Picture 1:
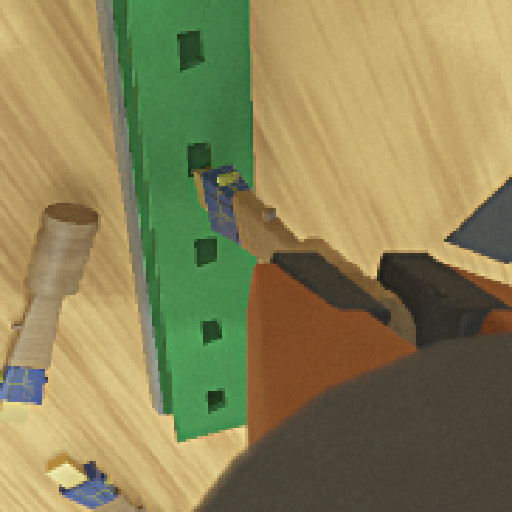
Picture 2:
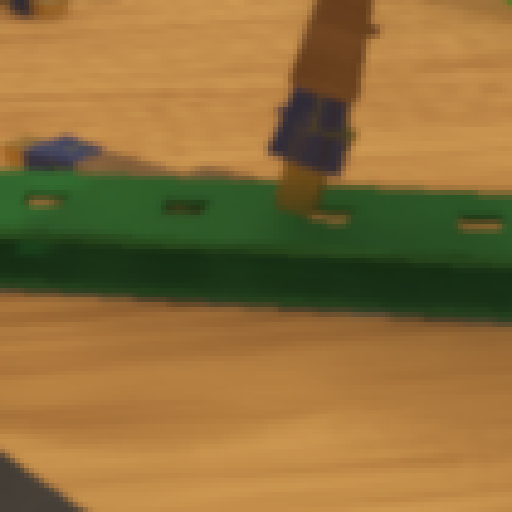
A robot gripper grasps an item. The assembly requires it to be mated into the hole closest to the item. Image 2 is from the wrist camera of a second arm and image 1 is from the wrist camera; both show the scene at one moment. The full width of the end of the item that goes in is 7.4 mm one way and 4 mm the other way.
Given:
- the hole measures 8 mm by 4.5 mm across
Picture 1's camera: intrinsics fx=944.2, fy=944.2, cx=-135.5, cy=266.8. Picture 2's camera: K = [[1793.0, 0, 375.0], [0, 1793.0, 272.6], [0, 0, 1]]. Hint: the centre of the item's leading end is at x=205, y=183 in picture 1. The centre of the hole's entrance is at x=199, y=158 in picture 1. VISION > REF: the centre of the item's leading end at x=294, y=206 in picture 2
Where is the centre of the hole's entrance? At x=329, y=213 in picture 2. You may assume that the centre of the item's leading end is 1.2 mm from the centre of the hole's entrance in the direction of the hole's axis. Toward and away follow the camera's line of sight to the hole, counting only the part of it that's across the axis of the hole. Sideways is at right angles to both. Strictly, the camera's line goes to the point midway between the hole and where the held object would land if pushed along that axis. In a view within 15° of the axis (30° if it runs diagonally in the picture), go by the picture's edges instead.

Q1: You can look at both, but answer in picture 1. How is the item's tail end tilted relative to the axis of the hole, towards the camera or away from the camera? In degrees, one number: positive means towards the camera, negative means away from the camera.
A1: +16
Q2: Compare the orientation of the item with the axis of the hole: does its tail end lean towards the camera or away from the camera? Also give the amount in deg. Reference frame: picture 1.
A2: 16 deg towards
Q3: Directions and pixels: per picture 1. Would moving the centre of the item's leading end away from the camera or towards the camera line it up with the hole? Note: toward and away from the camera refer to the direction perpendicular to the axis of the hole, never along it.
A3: towards
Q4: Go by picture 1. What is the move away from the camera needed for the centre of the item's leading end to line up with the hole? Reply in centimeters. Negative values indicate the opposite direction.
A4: -0.5
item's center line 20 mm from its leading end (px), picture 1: x=243, y=216
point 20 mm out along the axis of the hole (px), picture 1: x=240, y=219
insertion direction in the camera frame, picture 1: [-0.09, -0.63, 0.77]
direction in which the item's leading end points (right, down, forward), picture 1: [-0.01, -0.37, 0.93]
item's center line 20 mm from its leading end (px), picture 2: x=321, y=98
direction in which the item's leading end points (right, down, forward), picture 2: [-0.23, 0.80, 0.55]
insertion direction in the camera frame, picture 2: [0.07, 0.86, 0.50]
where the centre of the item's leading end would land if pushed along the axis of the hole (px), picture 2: x=295, y=213
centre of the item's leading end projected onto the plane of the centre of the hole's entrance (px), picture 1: x=203, y=180
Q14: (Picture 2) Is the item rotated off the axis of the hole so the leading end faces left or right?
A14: left
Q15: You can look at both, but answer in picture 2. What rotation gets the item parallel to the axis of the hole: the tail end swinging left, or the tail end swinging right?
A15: left
